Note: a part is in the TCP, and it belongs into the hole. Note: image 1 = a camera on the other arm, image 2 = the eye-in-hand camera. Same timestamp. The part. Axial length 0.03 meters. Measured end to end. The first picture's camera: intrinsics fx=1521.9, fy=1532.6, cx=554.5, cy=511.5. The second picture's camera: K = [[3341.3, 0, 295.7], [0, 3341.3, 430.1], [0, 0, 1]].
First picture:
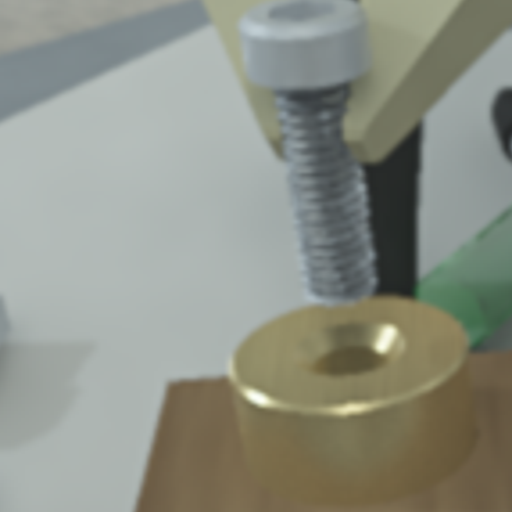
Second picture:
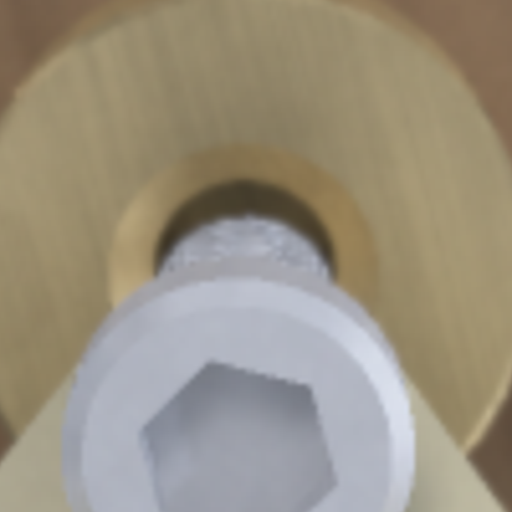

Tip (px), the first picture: [340, 291]
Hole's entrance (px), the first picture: [348, 348]
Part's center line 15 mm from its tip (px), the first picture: [322, 156]
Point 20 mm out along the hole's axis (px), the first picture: [324, 174]
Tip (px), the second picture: [244, 305]
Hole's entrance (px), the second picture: [244, 278]
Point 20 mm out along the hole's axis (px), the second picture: [243, 365]
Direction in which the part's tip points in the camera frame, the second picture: [-0.01, -0.22, 0.98]
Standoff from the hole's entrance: 6.9 mm
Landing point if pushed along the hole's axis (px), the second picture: [244, 278]
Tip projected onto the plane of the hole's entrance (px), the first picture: [348, 348]

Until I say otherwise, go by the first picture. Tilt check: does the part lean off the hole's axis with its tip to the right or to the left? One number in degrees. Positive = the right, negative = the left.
0

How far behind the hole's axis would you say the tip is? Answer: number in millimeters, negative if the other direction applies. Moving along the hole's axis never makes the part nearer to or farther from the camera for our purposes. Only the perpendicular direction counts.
0.0

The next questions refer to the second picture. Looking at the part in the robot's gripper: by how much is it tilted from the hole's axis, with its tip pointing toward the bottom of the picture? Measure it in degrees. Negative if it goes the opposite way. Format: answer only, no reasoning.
0
